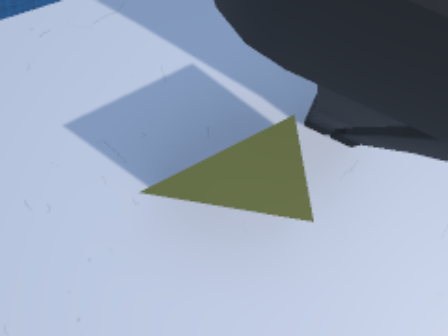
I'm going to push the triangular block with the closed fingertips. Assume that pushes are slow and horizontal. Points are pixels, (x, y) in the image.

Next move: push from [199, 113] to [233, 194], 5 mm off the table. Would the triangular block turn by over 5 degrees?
Yes.
